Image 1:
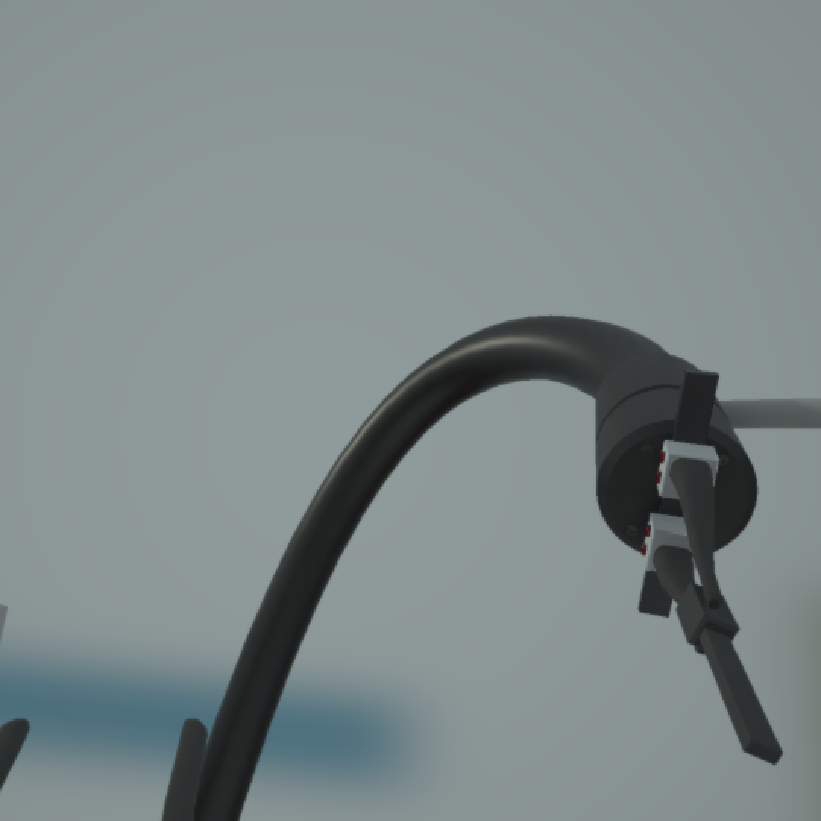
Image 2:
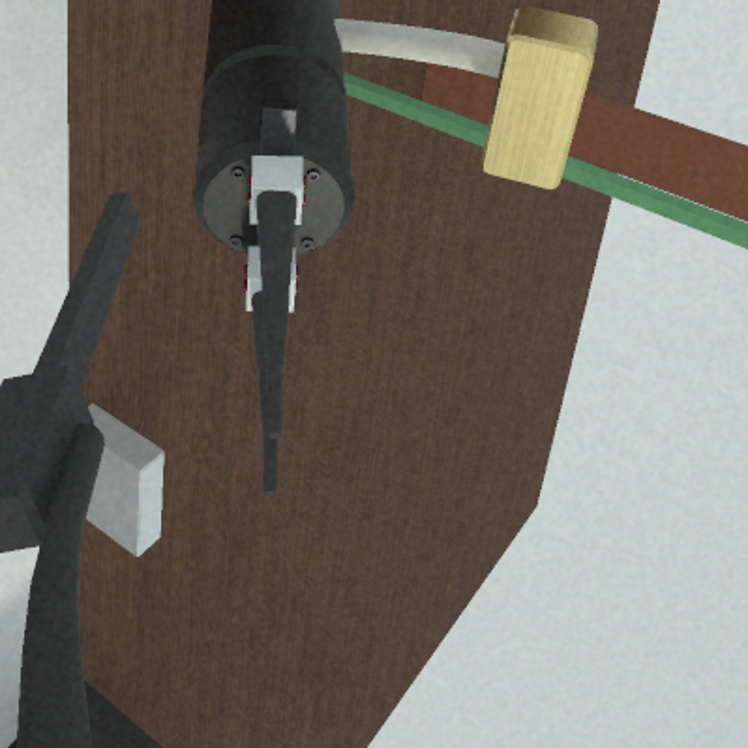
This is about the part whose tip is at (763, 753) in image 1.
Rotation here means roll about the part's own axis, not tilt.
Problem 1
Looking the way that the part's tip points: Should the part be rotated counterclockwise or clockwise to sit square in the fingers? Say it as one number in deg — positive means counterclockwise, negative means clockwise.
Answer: -16
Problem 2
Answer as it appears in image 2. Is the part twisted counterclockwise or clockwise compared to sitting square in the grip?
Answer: counterclockwise
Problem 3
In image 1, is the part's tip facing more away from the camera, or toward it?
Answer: toward
